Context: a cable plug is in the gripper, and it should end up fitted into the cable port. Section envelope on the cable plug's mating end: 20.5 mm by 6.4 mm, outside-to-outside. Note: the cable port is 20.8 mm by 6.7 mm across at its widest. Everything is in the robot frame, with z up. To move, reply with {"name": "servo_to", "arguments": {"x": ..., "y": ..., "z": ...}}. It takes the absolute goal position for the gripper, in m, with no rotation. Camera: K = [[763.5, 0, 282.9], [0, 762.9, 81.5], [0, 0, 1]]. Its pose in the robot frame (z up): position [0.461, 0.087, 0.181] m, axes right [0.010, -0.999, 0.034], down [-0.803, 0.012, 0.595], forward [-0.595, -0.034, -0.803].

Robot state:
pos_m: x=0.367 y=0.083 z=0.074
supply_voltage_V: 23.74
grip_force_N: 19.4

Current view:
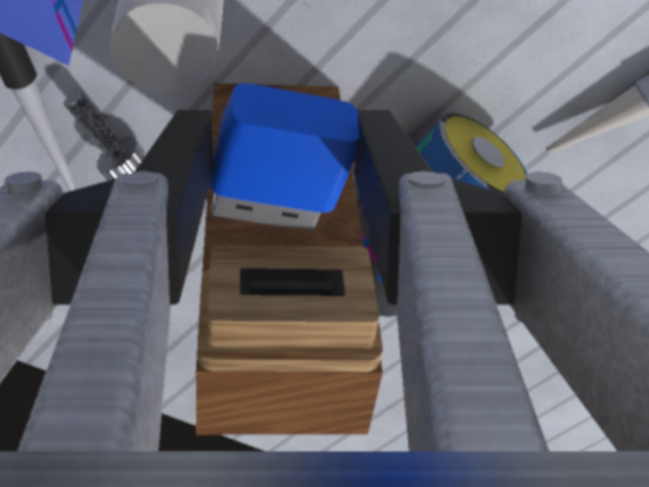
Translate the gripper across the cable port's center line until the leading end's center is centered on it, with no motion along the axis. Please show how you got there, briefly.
Now at x=0.367 y=0.083 z=0.074
Move by x=0.000 y=-0.006 z=0.009
x: 0.367 + 0.000 = 0.367
y: 0.083 - 0.006 = 0.077
z: 0.074 + 0.009 = 0.083
Answer: {"name": "servo_to", "arguments": {"x": 0.367, "y": 0.077, "z": 0.083}}
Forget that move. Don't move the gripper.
{"name": "servo_to", "arguments": {"x": 0.367, "y": 0.083, "z": 0.074}}
